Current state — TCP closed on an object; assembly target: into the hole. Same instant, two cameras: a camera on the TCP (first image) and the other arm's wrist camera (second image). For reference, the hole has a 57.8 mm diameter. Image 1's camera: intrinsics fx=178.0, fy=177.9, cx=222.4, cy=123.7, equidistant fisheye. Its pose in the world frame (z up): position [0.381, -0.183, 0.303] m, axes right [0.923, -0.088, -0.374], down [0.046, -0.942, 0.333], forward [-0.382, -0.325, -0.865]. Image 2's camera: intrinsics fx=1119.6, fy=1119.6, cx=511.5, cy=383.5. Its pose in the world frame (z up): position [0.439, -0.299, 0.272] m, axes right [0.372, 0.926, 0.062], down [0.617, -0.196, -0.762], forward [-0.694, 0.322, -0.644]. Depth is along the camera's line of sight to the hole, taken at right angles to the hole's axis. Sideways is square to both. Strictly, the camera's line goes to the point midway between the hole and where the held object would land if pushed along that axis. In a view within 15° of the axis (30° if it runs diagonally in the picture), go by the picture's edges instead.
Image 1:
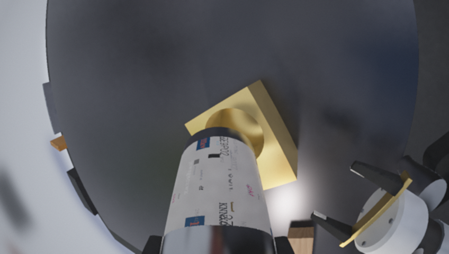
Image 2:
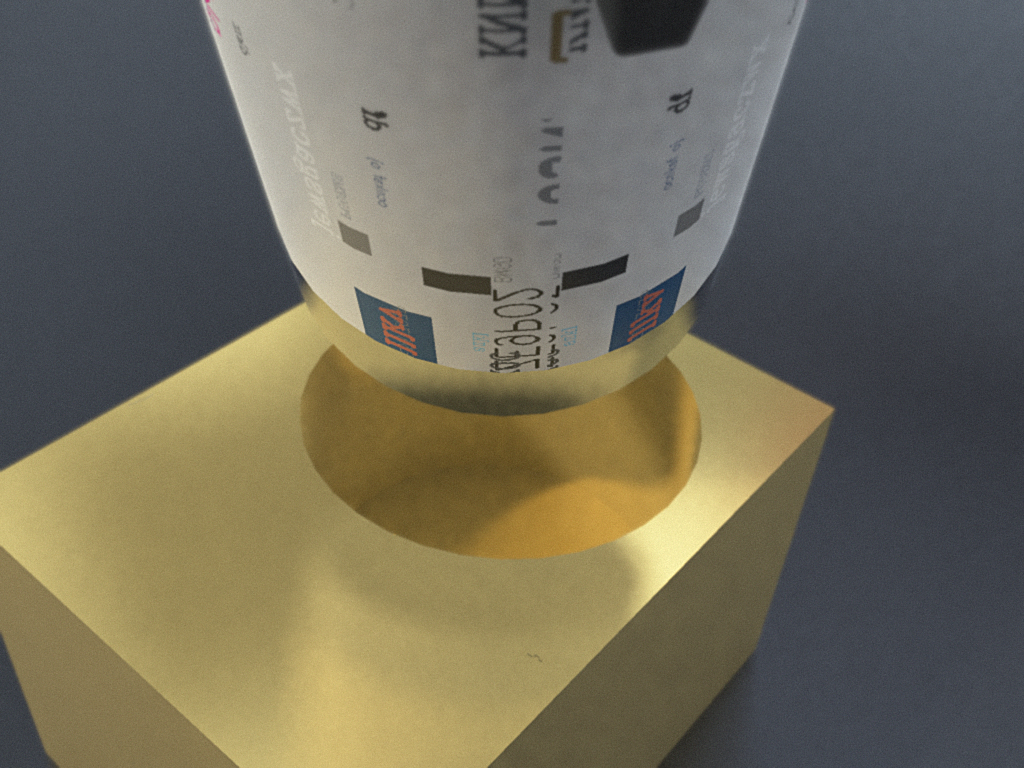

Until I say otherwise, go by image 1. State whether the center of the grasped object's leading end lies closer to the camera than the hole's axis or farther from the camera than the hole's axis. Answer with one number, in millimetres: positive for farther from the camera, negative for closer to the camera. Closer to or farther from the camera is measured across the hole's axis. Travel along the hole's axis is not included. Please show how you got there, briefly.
Image 1: leading end at (218, 155), hole at (232, 138)
Image 2: leading end at (506, 227), hole at (502, 406)
Let g be the gap along the axis, d the offset away from image 1's camera, and s the offset to the right in image 1
s ≈ -0.3 mm
In image 1 it looks 16.7 mm out along the axis: 0.52 g + 0.85 d = 16.7
In image 2 it looks 22.9 mm out along the axis: 0.75 g + 0.17 d - 0.64 s = 22.9
Solving: g = 30.0 mm, d = 1.3 mm
So: +1.3

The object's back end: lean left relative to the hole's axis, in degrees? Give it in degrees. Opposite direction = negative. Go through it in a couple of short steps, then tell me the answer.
Leading end at (218, 155)
50 mm back along its center line: (218, 211)
If it were straight, that would be at (183, 196)
The difference has a component of 36.2 px right
At about 1.76 px/mm, that's 36.2 / 1.76 = 20.6 mm
Its back end leans asin(20.6 / 50) = 24° that way, so its leading end points left
So: -24
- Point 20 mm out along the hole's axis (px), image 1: (224, 148)
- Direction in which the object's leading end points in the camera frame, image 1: [-0.01, -0.51, 0.86]
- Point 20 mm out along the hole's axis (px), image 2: (510, 293)
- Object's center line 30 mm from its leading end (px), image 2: (505, 66)
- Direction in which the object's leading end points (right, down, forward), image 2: [0.00, 0.43, 0.90]
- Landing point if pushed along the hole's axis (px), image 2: (493, 402)
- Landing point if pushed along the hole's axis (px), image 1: (231, 139)
